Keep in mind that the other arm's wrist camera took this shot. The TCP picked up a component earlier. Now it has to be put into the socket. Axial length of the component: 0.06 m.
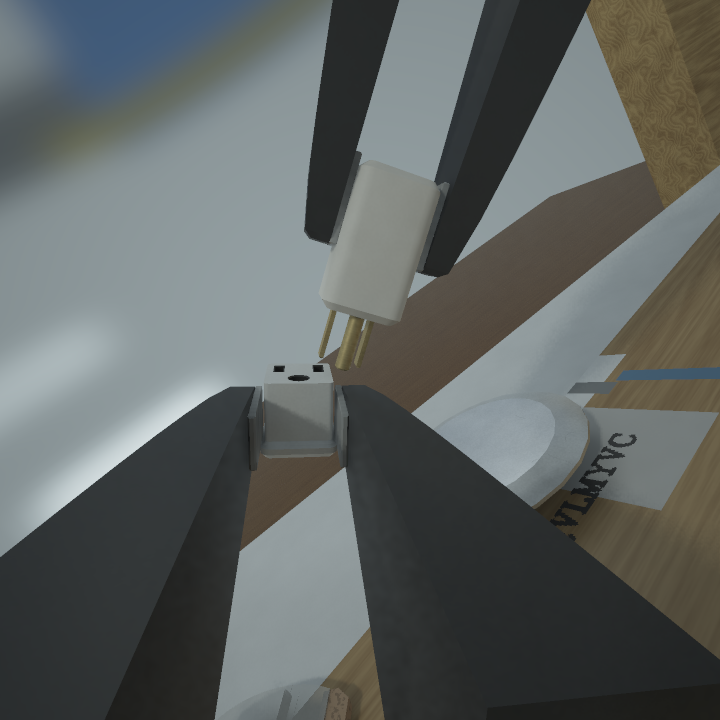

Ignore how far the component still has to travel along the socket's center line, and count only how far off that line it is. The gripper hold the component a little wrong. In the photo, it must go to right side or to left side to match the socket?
Left side

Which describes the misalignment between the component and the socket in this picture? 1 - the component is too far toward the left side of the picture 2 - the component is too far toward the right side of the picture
2

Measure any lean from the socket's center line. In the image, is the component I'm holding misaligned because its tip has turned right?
No

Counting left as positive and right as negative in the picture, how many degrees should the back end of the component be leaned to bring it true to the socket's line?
15°

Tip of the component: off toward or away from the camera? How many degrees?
Toward, 2°

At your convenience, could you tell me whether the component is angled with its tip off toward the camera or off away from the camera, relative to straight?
Toward

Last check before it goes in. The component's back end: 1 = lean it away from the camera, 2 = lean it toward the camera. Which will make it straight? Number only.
2
